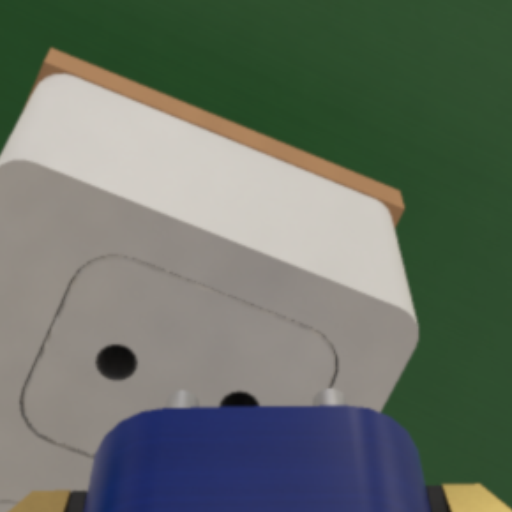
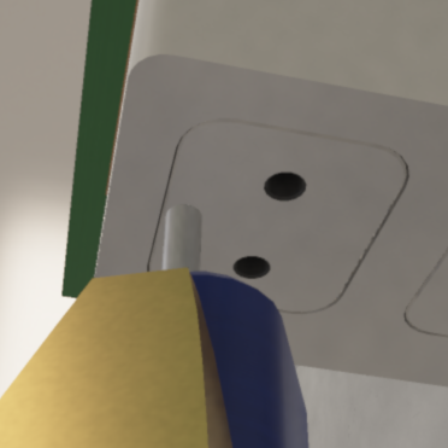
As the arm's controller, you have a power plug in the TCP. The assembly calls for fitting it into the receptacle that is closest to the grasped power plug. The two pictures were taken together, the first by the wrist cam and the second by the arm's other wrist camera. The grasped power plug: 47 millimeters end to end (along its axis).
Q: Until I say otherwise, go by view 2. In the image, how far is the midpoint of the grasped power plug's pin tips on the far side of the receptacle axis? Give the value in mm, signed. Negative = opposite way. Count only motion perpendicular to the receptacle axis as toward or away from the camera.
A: -9.5

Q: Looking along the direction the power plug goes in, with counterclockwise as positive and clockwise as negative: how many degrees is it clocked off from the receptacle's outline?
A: 24°

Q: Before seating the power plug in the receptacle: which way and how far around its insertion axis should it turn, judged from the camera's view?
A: clockwise 24°

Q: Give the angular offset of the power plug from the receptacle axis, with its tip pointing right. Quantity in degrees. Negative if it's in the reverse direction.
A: -1

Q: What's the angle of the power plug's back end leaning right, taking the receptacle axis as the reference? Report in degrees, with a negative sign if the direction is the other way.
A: 1
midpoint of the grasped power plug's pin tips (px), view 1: (256,401)
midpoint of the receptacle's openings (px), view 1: (178,385)
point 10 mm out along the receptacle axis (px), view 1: (173,429)
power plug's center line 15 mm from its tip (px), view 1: (256,479)
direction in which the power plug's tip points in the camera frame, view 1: [-0.02, -0.28, 0.96]
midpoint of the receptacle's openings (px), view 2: (267,229)
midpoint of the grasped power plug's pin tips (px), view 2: (201,262)
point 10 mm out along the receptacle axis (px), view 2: (268,283)
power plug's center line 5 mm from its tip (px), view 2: (200,293)
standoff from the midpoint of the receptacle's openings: 13.8 mm
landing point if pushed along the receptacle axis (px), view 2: (205,184)
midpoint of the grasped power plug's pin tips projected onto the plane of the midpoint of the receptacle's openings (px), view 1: (256,342)
